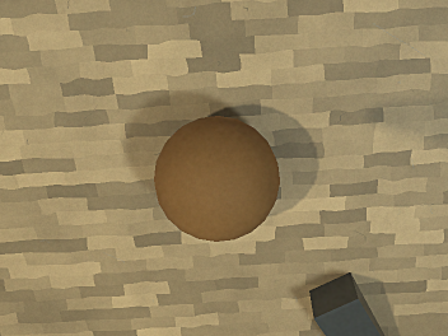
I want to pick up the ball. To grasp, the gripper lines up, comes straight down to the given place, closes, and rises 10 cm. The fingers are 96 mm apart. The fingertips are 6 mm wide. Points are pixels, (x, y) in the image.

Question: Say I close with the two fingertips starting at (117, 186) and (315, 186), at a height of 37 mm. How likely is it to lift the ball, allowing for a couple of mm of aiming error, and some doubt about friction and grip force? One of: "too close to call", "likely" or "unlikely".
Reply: likely
